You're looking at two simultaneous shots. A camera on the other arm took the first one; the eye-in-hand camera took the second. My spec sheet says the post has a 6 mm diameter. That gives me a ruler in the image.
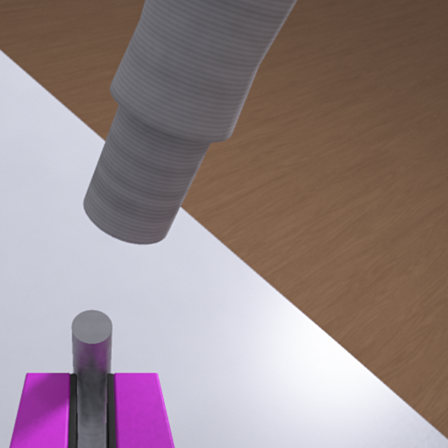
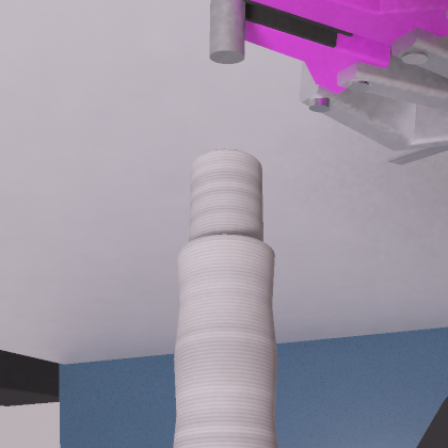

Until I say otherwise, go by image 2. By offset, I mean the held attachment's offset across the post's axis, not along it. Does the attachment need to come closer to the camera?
No.
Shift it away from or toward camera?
Away
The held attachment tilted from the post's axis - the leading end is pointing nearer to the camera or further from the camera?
further
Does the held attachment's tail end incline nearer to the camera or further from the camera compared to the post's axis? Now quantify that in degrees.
19 degrees nearer
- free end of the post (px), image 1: [92, 326]
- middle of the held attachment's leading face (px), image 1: [125, 216]
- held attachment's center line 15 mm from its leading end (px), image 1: [168, 114]
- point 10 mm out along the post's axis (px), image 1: [92, 280]
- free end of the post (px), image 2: [227, 57]
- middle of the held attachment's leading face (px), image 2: [226, 168]
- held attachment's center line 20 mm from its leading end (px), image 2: [226, 282]
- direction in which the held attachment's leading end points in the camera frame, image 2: [0.00, -0.92, 0.40]
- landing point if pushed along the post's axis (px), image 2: [228, 46]
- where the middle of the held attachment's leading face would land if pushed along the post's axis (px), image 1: [120, 316]
